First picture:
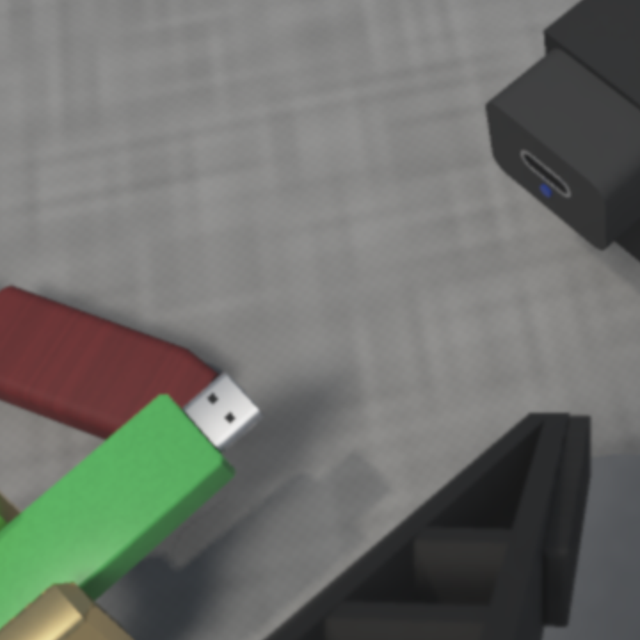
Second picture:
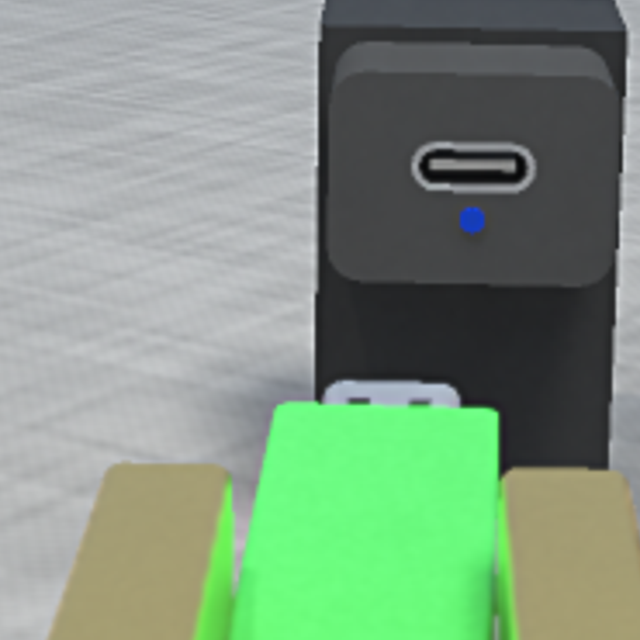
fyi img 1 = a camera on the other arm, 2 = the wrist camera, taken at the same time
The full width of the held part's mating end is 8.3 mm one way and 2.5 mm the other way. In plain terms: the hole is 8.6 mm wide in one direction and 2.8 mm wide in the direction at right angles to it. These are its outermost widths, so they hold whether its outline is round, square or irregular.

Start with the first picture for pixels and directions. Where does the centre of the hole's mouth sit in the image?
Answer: (545, 173)
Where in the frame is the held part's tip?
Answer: (245, 393)
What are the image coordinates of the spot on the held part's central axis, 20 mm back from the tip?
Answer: (115, 506)
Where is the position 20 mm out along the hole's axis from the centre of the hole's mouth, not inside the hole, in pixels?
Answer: (437, 266)
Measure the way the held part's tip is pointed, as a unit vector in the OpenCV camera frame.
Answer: [0.70, -0.64, 0.32]
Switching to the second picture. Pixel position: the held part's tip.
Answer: (391, 399)
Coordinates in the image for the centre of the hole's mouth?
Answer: (473, 167)
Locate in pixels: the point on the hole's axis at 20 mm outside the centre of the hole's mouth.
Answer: (478, 231)
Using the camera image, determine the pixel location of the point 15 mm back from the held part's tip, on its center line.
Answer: (379, 508)
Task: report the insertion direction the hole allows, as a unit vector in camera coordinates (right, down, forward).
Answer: [0.02, -0.26, 0.97]
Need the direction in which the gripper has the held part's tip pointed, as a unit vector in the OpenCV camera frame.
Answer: [0.05, -0.35, 0.93]
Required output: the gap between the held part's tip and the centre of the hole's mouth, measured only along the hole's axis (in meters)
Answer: 0.048
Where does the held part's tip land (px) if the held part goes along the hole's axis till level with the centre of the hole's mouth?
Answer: (399, 209)
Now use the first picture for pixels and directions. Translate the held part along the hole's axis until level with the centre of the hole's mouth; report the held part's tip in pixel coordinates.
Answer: (517, 163)
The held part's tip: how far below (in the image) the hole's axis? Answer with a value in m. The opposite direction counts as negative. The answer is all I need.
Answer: -0.004
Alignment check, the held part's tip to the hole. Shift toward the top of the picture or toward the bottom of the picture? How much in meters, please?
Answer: 0.004 m down
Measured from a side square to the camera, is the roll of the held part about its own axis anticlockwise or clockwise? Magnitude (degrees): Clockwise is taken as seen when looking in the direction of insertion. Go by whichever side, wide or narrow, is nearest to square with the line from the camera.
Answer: 28° anticlockwise
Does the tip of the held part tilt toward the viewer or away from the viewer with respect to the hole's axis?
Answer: Toward
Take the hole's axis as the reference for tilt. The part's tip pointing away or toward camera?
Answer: toward
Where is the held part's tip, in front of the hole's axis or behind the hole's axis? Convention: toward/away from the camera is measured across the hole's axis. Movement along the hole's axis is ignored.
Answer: Behind
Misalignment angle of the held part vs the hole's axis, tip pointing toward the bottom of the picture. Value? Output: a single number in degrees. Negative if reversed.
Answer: -1
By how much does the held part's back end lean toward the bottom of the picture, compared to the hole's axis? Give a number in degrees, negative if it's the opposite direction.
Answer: +1
